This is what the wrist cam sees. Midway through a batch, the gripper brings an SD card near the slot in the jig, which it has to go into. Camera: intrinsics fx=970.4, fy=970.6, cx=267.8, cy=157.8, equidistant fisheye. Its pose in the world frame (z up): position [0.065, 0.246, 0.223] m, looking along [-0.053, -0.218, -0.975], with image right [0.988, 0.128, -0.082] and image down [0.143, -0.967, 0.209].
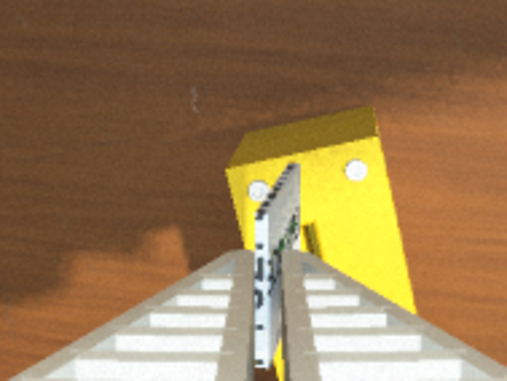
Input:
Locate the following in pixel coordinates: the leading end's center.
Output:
(294, 229)

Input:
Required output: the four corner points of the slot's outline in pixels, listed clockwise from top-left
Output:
(300, 226), (313, 223), (339, 336), (327, 338)

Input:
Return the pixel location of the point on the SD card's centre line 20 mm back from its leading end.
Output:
(275, 266)

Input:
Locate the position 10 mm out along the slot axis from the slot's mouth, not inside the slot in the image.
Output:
(318, 299)

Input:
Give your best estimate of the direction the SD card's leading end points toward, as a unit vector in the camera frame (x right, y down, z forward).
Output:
[0.17, -0.22, 0.96]

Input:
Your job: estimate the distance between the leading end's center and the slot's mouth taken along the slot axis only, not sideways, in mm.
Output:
20.6

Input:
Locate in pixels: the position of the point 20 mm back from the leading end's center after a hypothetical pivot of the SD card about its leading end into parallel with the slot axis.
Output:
(287, 264)

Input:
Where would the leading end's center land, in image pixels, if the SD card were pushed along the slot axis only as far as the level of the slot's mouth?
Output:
(300, 199)

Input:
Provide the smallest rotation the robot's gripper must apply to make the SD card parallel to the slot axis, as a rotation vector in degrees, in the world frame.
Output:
[-2, 5, 0]

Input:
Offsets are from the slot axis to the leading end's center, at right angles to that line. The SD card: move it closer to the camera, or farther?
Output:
Farther

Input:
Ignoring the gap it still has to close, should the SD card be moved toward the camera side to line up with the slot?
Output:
No

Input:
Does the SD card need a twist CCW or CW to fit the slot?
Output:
It needs a 13° twist CCW.

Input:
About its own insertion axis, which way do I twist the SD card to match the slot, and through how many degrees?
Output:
Counterclockwise, through 13 degrees.

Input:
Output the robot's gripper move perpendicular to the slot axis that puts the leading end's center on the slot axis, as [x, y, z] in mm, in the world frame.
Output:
[6.4, -16.4, 0.0]

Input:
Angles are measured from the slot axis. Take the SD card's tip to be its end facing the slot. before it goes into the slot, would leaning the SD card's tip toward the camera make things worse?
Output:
yes

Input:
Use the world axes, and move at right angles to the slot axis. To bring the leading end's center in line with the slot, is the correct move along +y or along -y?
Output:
-y

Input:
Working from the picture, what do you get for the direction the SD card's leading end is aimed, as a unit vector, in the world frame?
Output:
[0.09, 0.03, -1.00]
